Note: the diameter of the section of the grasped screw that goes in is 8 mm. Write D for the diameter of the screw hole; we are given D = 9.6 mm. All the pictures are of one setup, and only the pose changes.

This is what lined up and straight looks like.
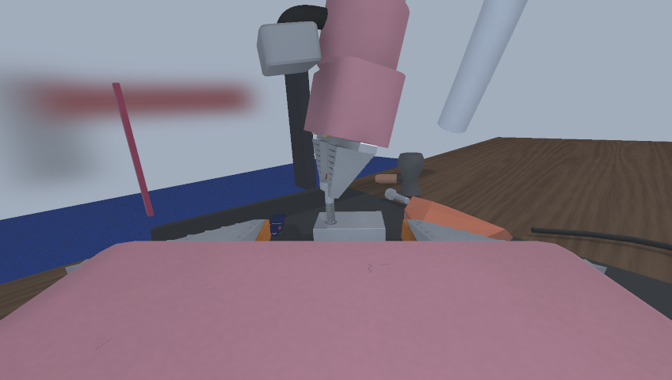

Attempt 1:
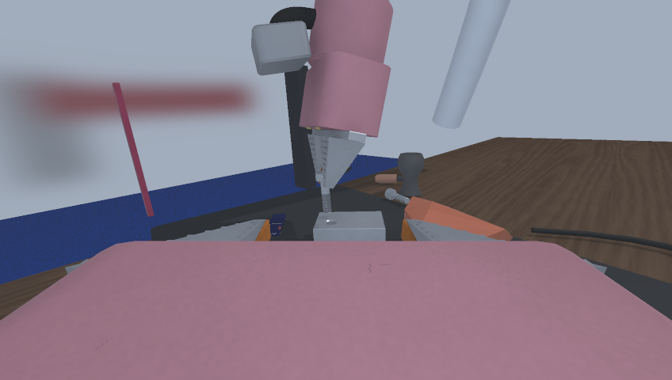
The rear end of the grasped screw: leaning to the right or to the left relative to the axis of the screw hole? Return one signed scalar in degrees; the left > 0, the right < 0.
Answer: +2
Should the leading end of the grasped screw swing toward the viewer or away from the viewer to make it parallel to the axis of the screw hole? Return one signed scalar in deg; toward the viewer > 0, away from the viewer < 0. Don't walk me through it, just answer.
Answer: -1
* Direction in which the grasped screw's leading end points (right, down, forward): [0.09, 0.96, 0.26]
